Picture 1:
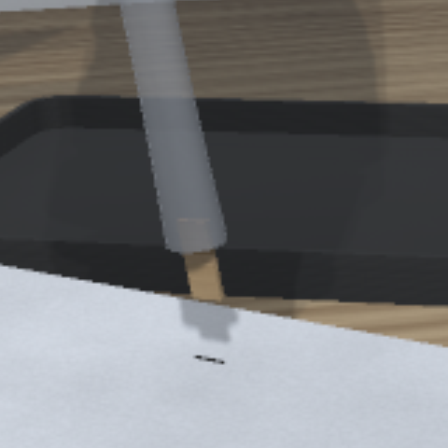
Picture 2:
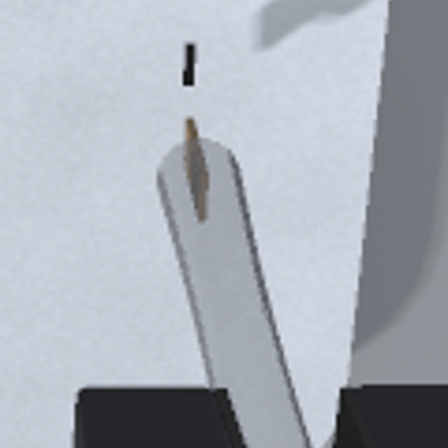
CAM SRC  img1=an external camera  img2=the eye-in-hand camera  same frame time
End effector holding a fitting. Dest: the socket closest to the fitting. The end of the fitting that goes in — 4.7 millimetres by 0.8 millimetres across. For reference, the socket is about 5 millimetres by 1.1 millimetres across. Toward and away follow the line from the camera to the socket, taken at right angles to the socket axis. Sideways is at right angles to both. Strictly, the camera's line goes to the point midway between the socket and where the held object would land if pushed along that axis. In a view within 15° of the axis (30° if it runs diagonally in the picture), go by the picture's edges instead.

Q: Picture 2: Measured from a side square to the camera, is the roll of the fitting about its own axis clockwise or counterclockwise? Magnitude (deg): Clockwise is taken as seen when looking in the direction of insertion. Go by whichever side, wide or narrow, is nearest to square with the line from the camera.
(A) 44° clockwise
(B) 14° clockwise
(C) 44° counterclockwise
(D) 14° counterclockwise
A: B

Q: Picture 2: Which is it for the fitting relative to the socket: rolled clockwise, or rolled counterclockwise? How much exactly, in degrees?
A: 1° counterclockwise

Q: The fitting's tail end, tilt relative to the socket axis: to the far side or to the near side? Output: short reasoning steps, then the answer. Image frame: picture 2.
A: Leading end at [188, 138]
30 mm back along its center line: [232, 315]
If it were straight, that would be at [269, 343]
The difference has a component of 36.1 px to the near side
At about 10.14 px/mm, that's 36.1 / 10.14 = 3.6 mm
Its tail end leans asin(3.6 / 30) = 7° that way, so its leading end points to the far side
=> near side

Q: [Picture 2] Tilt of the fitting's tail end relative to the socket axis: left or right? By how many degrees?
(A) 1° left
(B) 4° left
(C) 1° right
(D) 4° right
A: B

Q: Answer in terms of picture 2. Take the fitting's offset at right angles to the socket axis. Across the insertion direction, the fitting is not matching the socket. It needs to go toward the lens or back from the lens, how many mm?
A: Toward the lens, 1.1 mm.
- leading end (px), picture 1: [208, 298]
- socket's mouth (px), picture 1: [209, 359]
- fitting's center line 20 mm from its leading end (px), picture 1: [178, 154]
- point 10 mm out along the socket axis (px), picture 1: [205, 290]
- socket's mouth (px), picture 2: [189, 64]
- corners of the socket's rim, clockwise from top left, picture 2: [185, 42], [196, 42], [193, 86], [182, 86]
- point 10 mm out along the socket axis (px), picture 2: [212, 119]
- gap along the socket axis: 10.0 mm
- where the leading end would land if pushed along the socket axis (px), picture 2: [166, 83]
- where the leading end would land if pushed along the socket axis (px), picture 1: [213, 367]

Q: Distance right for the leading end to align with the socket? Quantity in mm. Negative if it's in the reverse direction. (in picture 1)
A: -0.4

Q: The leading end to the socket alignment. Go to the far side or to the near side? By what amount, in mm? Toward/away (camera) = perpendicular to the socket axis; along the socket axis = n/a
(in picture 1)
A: 2.9 mm to the far side

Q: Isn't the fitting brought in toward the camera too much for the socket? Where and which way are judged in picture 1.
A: Yes

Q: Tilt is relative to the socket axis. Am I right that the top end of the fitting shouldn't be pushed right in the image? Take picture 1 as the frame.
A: No

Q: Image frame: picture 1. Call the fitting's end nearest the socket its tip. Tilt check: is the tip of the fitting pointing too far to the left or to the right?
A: right
